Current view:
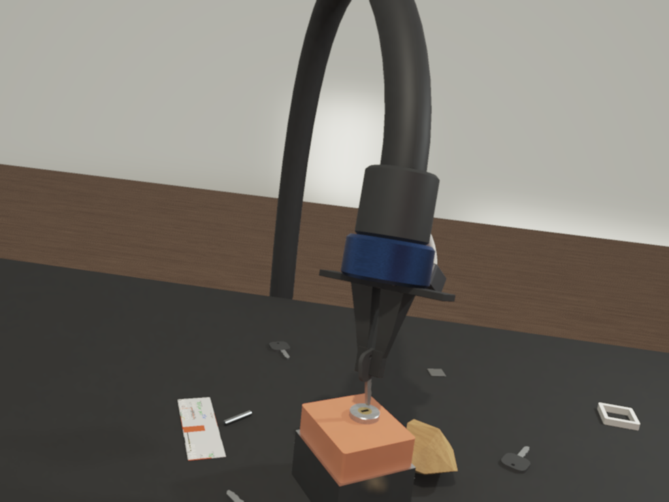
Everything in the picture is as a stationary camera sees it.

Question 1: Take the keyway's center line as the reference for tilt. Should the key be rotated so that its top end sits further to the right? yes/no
yes
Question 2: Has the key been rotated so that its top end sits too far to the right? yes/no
no
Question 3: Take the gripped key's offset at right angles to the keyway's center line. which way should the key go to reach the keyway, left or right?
left
